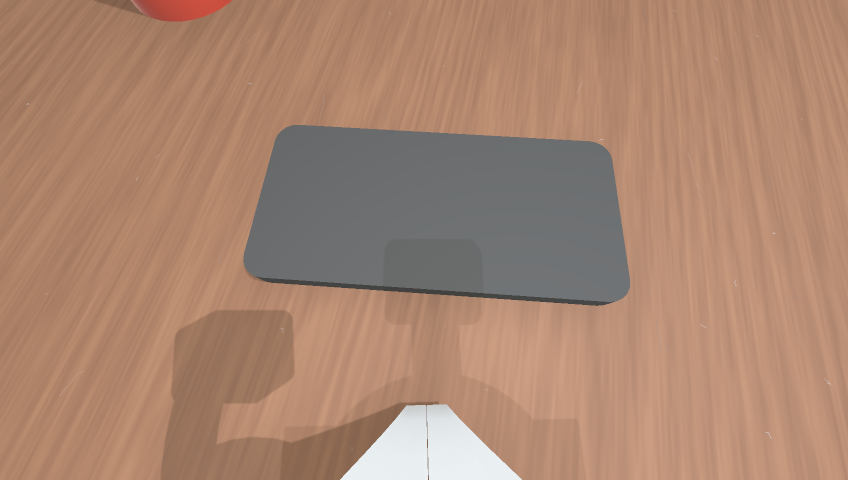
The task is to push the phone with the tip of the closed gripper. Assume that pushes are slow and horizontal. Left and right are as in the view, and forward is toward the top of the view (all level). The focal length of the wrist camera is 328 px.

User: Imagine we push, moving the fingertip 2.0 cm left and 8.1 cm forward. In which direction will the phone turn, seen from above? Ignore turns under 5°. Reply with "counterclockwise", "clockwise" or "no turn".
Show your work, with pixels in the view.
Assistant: The push goes from (426, 410) to (379, 202).
In the view, it goes mostly up.
The center of mass is at (437, 208).
The push's line passes left of the center of mass.
Pushing up, left of the center of mass, turns it clockwise.
Answer: clockwise
